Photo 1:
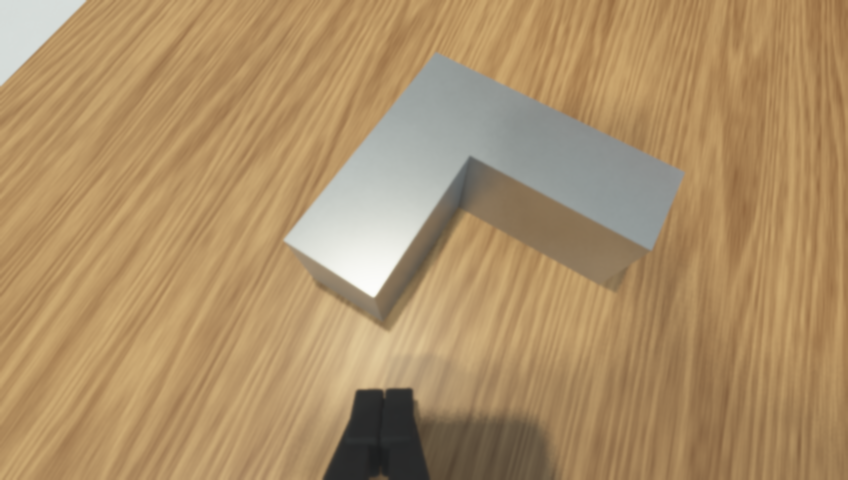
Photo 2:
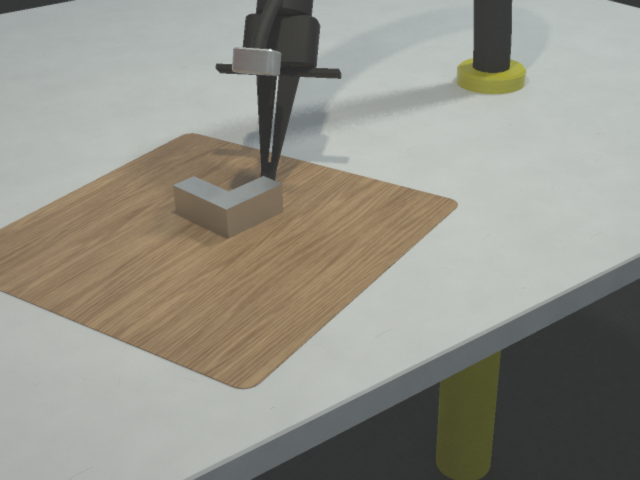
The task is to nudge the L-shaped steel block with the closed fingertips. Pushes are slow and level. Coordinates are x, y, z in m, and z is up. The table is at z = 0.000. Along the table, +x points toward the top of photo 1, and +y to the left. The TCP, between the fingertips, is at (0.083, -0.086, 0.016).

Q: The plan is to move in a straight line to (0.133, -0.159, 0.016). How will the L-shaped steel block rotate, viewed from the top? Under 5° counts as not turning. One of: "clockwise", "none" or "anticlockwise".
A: anticlockwise

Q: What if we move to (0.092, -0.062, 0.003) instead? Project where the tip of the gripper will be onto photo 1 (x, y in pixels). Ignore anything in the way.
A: (304, 369)
